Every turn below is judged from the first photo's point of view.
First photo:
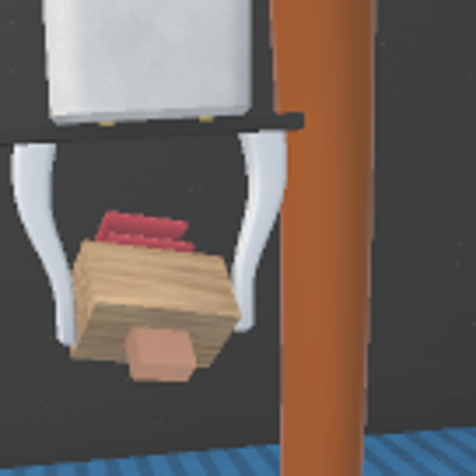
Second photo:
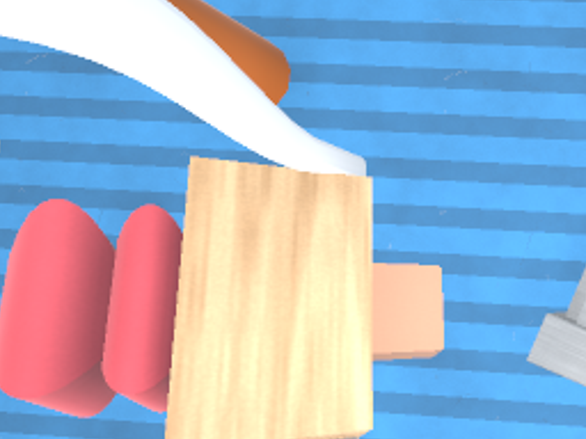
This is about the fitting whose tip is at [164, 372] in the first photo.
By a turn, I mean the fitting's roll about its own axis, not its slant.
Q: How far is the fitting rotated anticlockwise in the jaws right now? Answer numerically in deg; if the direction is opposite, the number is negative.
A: -14
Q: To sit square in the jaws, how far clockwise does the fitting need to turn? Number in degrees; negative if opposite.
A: -14
